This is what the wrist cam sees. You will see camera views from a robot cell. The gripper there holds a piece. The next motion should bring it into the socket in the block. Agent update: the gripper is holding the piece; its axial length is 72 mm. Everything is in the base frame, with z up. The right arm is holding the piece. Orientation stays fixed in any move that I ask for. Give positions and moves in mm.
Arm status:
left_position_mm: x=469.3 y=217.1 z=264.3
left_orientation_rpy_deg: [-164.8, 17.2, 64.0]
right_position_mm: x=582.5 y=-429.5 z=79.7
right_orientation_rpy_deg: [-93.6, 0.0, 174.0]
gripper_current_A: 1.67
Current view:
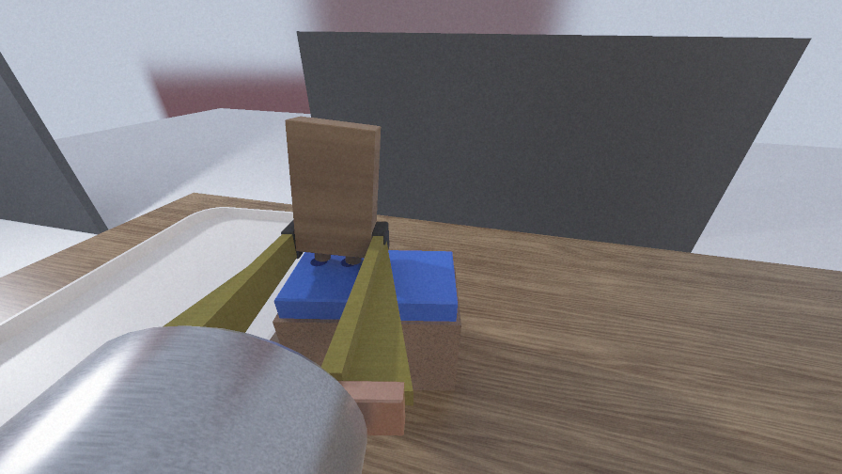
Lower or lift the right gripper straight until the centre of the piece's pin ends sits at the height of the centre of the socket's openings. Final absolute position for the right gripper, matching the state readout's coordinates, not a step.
x=582.5 y=-429.5 z=78.2
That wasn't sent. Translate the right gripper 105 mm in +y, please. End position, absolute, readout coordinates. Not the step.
x=582.5 y=-324.5 z=79.7
